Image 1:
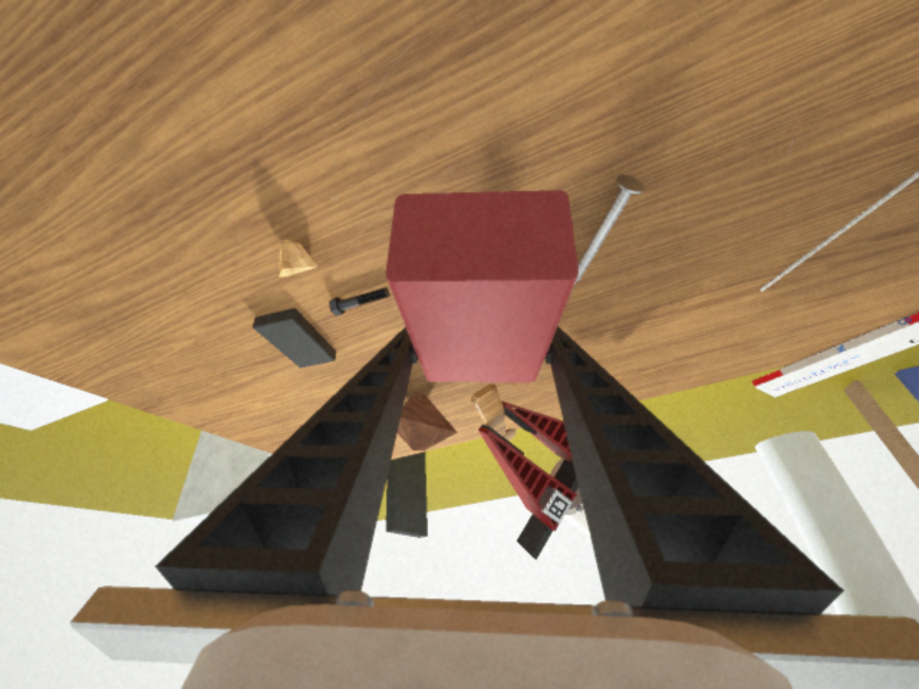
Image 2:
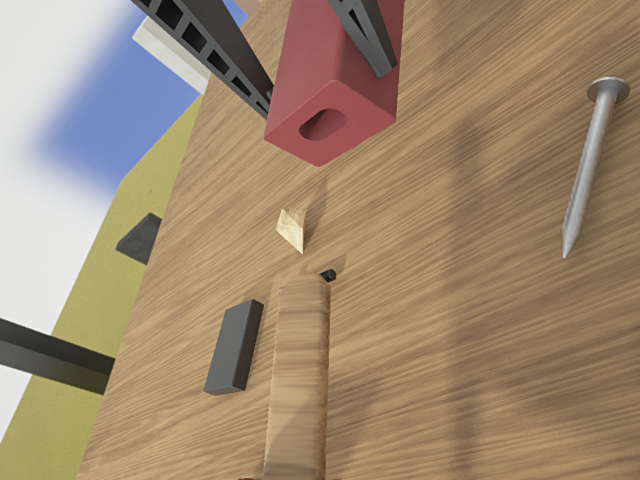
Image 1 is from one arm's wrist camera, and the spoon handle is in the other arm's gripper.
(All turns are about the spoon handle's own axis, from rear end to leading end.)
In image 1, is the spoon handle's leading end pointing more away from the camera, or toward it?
toward
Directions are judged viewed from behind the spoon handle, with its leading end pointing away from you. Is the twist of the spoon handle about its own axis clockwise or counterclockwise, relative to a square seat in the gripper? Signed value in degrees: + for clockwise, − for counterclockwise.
-23
